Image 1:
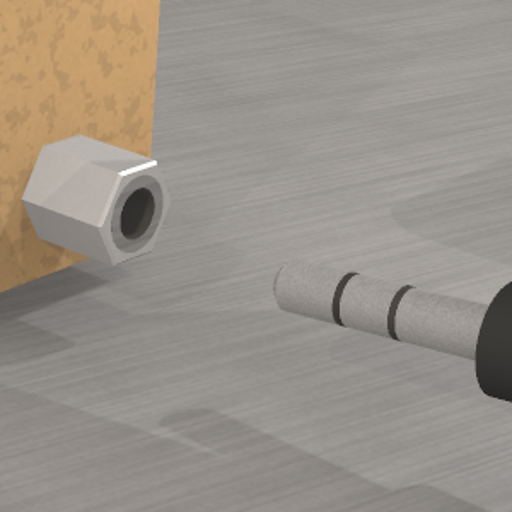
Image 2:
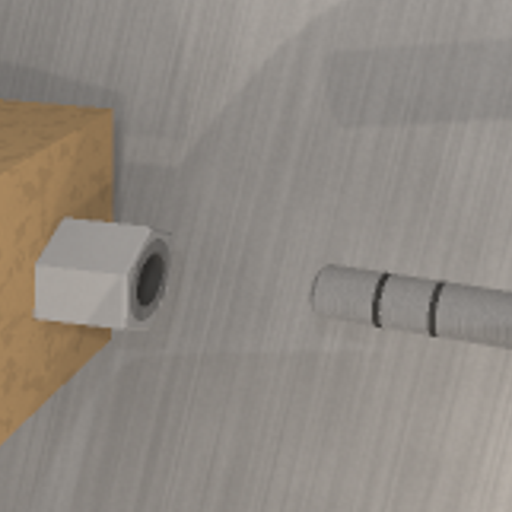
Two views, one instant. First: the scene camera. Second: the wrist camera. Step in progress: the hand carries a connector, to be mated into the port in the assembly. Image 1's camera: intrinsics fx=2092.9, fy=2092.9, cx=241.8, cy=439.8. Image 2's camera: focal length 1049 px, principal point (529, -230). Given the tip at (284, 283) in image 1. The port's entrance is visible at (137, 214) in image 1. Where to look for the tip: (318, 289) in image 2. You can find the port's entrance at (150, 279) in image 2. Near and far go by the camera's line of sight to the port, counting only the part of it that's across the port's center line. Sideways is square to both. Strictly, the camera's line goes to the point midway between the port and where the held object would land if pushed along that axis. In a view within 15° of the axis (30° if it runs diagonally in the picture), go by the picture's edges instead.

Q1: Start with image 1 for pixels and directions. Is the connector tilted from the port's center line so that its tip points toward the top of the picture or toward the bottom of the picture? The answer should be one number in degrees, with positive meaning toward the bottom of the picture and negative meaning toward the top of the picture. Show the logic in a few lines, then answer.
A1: Tip at (284, 283)
20 mm back along its center line: (428, 319)
If it were straight, that would be at (426, 334)
The difference has a component of 14.8 px toward the top of the picture
At about 8.92 px/mm, that's 14.8 / 8.92 = 1.7 mm
Its back end leans asin(1.7 / 20) = 5° that way, so its tip points toward the bottom of the picture
So: +5
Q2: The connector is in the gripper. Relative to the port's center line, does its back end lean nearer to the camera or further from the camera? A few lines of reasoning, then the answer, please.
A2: If it were straight, the connector would be seen about 58° from end-on
It's seen about 57° from end-on
Its back end leans 58 - 57 = 1° nearer to the camera, so its tip points further from the camera
So: Nearer
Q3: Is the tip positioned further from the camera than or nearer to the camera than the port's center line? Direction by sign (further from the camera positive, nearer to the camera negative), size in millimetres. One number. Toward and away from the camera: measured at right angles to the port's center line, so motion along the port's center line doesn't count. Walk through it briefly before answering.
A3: Image 1: tip at (284, 283), port at (137, 214)
Image 2: tip at (318, 289), port at (150, 279)
Let g be the gap along the axis, d the offset away from image 1's camera, and s the offset downward in image 1
s ≈ 1.9 mm
In image 1 it looks 18.9 mm out along the axis: 0.81 g + 0.59 d = 18.9
In image 2 it looks -1.1 mm across the axis (down is positive): -1.0 d - 0.05 s = -1.1
Solving: g = 22.6 mm, d = 1.0 mm
So: +1.0
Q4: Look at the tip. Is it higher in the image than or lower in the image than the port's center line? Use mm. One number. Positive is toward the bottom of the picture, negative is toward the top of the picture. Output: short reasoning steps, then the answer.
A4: Tip at (284, 283), port at (137, 214)
Gap along the axis ≈ 22.7 mm
Pushed straight in, it lands at (136, 229)
Its miss has a component of 15.1 px toward the bottom of the picture
Scale that way ≈ 8.17 px/mm
Offset = 15.1 / 8.17 = 1.8 mm
So: +1.8
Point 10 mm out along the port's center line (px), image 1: (200, 236)
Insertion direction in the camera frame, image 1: [-0.79, -0.33, 0.52]
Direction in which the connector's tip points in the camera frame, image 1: [-0.80, -0.25, 0.55]
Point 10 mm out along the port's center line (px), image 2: (220, 287)
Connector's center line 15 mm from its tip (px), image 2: (425, 306)
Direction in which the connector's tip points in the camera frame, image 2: [-0.96, -0.02, 0.26]
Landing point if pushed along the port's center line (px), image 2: (158, 271)
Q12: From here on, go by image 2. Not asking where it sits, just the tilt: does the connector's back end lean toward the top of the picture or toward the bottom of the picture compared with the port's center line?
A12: Down
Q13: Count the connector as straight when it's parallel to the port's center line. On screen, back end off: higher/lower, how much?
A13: Lower, 2°
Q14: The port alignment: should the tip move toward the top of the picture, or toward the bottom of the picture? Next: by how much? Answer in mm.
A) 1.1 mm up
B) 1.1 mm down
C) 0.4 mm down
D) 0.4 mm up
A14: B
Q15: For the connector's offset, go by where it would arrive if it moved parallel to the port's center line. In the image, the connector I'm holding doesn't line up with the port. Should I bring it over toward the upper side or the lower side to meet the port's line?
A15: lower
